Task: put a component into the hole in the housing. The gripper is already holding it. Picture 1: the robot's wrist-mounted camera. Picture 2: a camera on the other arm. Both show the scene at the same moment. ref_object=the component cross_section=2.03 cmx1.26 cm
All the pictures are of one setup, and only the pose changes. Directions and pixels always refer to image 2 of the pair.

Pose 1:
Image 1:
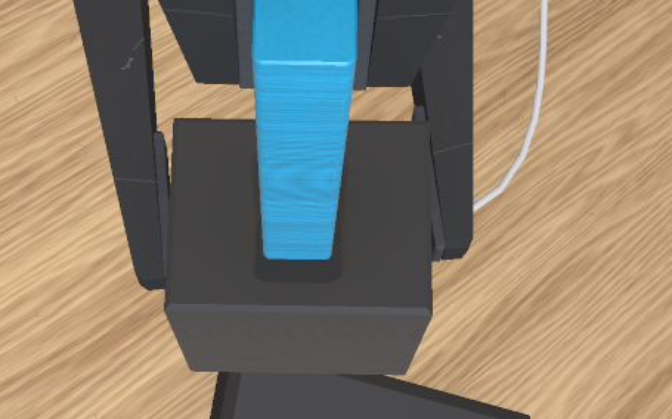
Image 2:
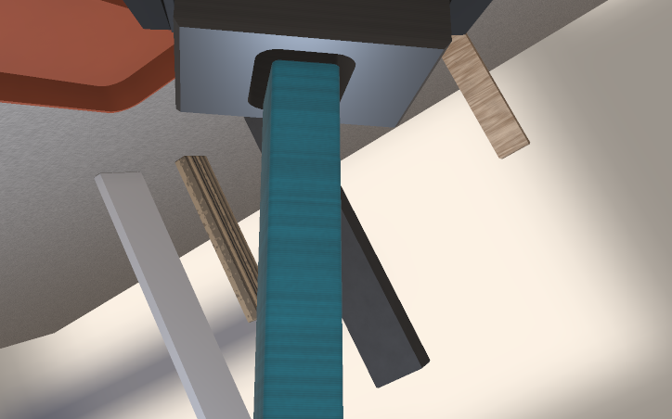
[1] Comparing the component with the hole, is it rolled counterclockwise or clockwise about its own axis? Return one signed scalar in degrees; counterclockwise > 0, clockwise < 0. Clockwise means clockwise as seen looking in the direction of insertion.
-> 0
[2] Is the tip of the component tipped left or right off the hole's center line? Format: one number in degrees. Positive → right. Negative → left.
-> -1
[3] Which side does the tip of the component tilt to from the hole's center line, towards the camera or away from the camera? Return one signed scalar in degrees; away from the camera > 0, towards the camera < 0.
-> 0
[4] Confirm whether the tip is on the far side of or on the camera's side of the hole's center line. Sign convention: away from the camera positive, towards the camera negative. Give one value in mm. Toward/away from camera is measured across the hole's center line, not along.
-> -0.9
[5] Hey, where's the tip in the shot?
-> [299, 85]
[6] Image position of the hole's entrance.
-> [299, 84]
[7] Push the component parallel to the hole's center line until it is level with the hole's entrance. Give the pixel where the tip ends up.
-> [299, 81]
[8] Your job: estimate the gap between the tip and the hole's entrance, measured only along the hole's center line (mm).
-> 0.8

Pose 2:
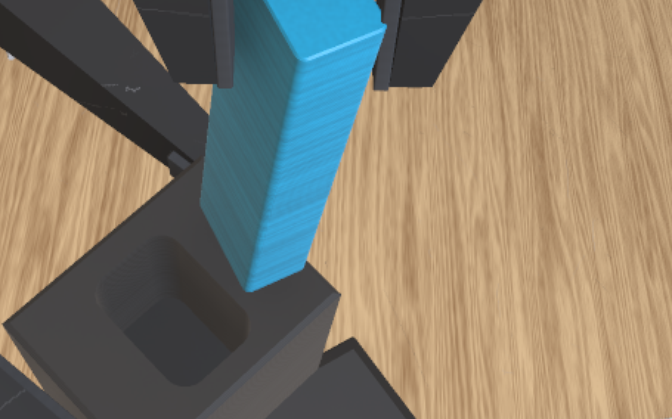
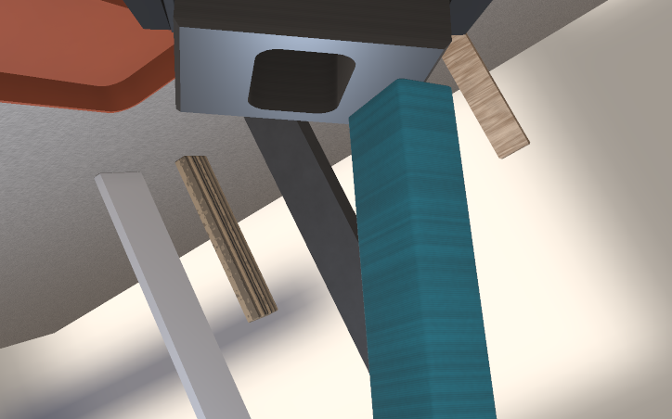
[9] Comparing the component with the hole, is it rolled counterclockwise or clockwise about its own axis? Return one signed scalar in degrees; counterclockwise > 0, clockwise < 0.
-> -17
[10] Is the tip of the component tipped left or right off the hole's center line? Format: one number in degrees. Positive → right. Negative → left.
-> -4
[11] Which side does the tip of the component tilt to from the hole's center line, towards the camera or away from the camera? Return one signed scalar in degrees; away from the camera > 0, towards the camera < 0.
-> -1
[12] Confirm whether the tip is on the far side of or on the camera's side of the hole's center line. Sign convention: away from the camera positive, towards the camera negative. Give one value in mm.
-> 3.7
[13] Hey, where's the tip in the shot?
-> [398, 102]
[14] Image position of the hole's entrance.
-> [299, 84]
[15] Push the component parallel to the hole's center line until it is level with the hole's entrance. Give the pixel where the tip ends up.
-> [397, 91]
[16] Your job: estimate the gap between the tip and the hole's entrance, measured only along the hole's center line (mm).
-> 2.5

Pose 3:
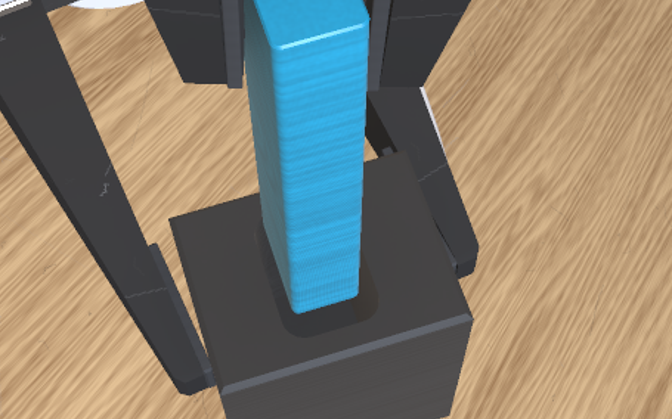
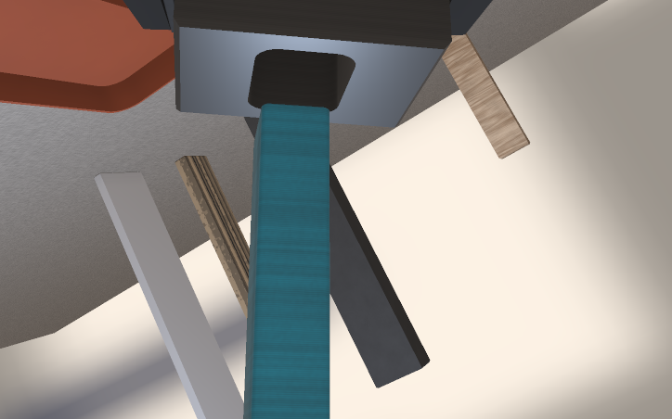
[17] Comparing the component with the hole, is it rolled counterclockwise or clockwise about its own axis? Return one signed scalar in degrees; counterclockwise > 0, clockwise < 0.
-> 0
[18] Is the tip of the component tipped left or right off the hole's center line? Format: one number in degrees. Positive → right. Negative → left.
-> 0
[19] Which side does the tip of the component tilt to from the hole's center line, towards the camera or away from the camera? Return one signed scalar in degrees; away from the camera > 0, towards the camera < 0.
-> 0
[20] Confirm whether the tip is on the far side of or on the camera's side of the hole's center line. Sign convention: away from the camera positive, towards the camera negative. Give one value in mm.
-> 1.4
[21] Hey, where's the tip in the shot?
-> [289, 126]
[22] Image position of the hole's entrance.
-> [299, 84]
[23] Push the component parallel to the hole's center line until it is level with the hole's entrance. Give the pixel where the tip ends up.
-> [290, 86]
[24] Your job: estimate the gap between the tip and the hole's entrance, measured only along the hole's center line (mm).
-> 8.5
